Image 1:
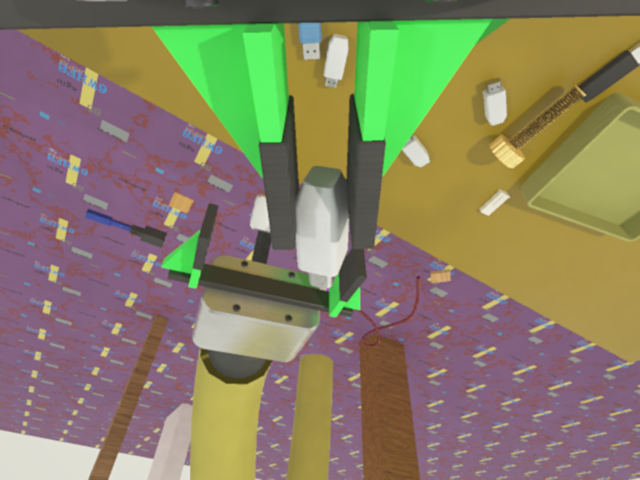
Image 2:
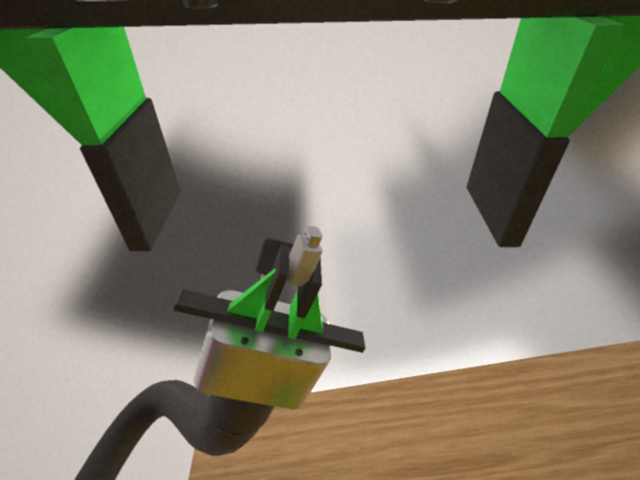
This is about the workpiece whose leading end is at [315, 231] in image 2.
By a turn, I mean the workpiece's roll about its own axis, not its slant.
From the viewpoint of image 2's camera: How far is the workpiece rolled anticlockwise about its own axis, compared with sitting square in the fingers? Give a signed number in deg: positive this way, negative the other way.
18
